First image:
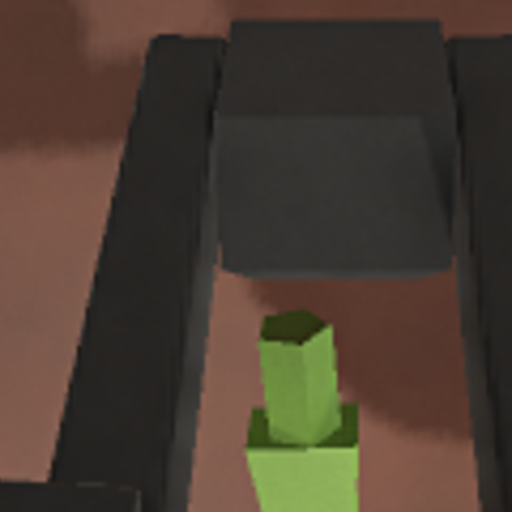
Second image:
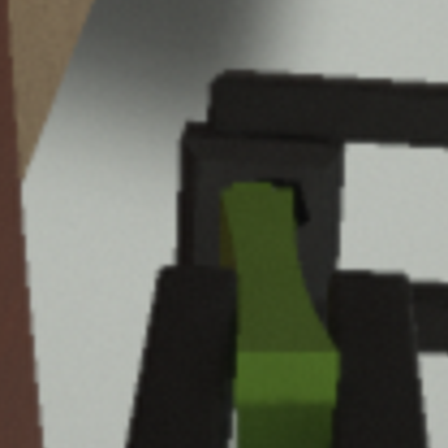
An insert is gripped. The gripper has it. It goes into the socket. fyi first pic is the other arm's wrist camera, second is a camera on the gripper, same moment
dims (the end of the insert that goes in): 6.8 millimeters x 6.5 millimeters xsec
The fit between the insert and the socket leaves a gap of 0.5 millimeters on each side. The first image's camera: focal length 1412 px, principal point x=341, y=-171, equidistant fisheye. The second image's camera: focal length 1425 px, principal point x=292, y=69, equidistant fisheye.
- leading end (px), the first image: x=292, y=326
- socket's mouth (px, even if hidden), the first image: x=314, y=244
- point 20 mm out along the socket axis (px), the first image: x=316, y=425
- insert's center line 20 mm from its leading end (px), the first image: x=311, y=498
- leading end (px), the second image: x=251, y=207
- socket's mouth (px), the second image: x=276, y=208
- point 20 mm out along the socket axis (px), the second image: x=276, y=247
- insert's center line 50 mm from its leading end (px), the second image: x=281, y=393
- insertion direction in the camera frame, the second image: [-0.01, -0.11, 0.99]
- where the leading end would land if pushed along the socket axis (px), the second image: x=252, y=188
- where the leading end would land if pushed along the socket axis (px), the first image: x=290, y=226

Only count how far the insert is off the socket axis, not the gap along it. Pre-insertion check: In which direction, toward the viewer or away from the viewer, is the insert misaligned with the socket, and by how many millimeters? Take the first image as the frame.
Away from the viewer, 3.0 mm

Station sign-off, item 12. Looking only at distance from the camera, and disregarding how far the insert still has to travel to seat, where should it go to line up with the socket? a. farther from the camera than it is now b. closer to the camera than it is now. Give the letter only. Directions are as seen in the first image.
b

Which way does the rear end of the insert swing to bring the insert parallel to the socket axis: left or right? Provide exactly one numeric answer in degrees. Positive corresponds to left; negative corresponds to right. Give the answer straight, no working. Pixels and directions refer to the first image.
4

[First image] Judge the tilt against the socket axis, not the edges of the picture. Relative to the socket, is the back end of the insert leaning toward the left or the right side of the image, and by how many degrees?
Toward the right side, 4 degrees

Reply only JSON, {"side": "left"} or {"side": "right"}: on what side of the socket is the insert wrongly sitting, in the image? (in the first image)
{"side": "left"}

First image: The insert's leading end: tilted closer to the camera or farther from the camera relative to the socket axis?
farther

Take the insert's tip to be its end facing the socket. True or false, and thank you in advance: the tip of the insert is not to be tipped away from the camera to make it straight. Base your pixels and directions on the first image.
True

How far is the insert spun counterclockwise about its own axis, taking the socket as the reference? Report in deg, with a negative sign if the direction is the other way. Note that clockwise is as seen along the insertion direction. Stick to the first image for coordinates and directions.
2

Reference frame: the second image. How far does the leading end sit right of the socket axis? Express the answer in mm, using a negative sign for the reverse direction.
-2.8
